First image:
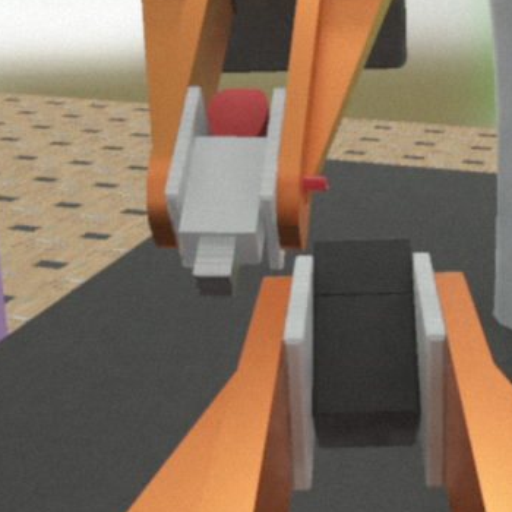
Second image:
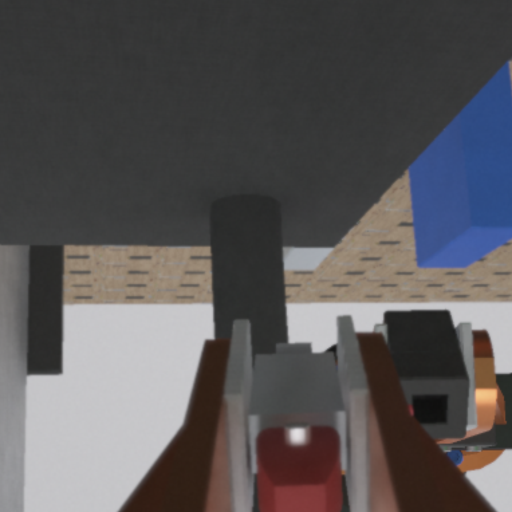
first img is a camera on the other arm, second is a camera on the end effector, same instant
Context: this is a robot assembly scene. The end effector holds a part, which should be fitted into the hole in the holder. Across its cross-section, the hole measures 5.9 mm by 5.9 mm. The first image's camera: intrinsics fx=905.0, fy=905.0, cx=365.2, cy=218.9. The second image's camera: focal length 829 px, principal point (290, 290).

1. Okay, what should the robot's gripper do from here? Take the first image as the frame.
Swing the part's tail end 3.7° left and 7.9° towards the camera, pivoting on its tip. Shift the part 21.1 mm right and 15.0 mm towards the camera. Then push it straight in.

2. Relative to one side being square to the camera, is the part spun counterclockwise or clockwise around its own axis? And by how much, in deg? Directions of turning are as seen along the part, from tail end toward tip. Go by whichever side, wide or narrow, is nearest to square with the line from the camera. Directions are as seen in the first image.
13.2° clockwise
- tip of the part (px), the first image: (214, 285)
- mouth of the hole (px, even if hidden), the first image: (362, 260)
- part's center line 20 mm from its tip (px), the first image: (230, 186)
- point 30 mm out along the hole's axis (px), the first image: (358, 89)
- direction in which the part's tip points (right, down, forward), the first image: [-0.03, 0.77, -0.63]
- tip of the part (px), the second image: (294, 358)
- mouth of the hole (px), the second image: (430, 409)
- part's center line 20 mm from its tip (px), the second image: (296, 416)
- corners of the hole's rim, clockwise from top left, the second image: (412, 395), (448, 395), (446, 423), (412, 424)
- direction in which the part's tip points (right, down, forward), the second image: [-0.01, -0.33, 0.94]
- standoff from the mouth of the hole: 3.4 mm
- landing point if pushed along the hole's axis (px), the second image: (295, 347)
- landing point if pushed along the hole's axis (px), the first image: (212, 306)

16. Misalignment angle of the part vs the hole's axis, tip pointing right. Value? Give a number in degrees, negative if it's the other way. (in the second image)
-3.5
